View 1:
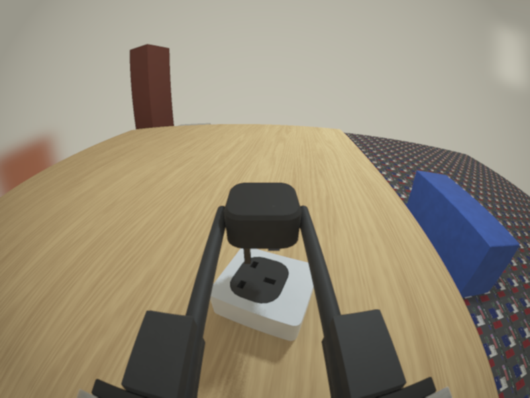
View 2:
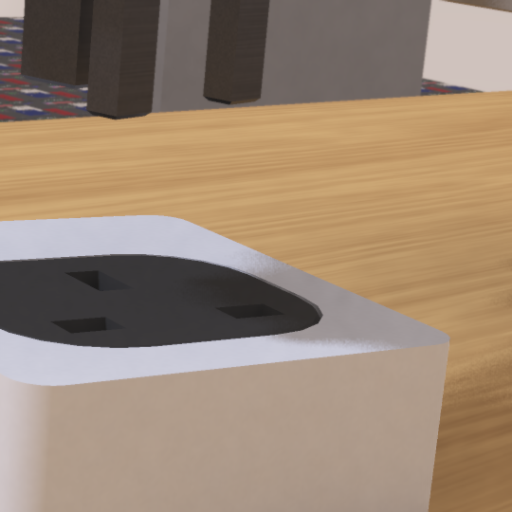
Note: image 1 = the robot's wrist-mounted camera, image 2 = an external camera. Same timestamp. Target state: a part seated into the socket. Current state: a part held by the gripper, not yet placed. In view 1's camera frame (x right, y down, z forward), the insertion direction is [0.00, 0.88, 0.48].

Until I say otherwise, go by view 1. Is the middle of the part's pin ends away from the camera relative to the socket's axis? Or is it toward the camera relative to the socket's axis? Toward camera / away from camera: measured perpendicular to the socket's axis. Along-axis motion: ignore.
away
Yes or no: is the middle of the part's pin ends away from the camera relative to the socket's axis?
yes
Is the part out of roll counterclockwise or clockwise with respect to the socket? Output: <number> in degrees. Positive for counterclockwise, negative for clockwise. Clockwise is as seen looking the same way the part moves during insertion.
22.9
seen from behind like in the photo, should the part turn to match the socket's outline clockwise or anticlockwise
clockwise
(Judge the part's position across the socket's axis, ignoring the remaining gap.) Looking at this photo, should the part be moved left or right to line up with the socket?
It should be moved left.
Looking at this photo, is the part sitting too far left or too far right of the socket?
It's sitting too far right.
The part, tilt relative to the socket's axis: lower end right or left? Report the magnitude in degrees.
0.1° left
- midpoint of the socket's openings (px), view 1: (260, 277)
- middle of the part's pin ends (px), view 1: (262, 249)
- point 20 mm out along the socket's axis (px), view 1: (259, 258)
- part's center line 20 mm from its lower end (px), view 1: (262, 225)
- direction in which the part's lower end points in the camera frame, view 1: [0.00, 0.88, 0.48]
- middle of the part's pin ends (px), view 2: (110, 93)
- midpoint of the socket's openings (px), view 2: (130, 296)
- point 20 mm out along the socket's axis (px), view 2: (143, 133)
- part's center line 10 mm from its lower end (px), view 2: (116, 6)
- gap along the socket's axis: 25 mm
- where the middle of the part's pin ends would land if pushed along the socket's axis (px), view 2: (95, 298)
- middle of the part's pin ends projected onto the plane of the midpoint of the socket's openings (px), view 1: (262, 273)
